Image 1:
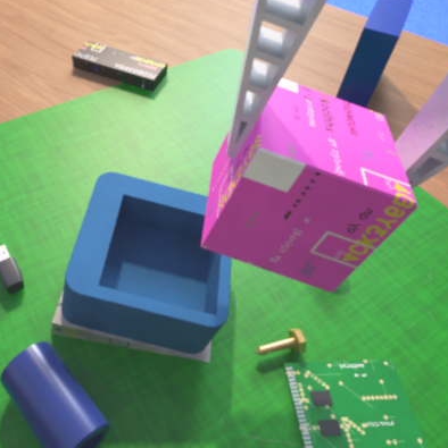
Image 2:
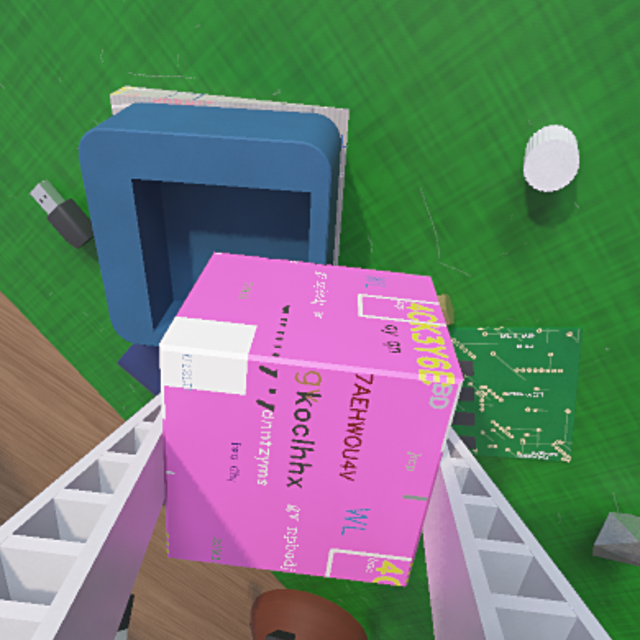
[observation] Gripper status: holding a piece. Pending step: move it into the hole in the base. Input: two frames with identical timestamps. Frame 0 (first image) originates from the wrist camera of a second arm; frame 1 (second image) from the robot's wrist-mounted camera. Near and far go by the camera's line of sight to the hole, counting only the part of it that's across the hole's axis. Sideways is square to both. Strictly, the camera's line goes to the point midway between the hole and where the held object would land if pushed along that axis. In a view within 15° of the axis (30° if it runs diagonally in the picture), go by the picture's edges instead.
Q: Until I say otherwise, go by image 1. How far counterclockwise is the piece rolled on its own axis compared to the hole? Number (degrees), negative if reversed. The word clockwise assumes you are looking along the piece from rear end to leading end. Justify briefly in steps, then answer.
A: Across its leading end, its midline runs from (208, 202) to (322, 242)
Matched to the hole, that would run from (208, 204) to (322, 239)
So it's rolled about 3° clockwise
Answer: -3
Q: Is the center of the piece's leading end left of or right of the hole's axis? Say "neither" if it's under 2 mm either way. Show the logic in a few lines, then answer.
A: Leading end at (265, 222), hole at (166, 250)
Gap along the axis ≈ 47.1 mm
Pushed straight in, it lands at (233, 270)
Its miss has a component of 68.7 px right
Scale that way ≈ 1.85 px/mm
Offset = 68.7 / 1.85 = 37.1 mm
Answer: right
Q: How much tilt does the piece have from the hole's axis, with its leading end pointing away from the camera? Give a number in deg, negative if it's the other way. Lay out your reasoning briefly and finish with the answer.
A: Leading end at (265, 222)
50 mm back along its center line: (320, 143)
If it were straight, that would be at (314, 149)
The difference has a component of 9.8 px away from the camera
At about 1.52 px/mm, that's 9.8 / 1.52 = 6.4 mm
Its rear end leans asin(6.4 / 50) = 7° that way, so its leading end points toward the camera
Answer: -7
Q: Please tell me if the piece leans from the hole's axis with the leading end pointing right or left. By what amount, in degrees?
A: left, 2°
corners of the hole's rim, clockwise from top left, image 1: (123, 194), (223, 220), (216, 315), (98, 285)
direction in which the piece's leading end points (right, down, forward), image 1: [-0.27, 0.70, 0.66]
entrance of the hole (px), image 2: (224, 269)
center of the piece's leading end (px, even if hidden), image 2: (311, 357)
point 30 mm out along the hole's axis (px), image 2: (202, 310)
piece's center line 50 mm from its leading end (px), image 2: (299, 461)
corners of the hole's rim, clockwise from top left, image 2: (131, 178), (311, 192), (305, 347), (153, 332)
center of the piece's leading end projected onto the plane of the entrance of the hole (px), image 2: (327, 284)
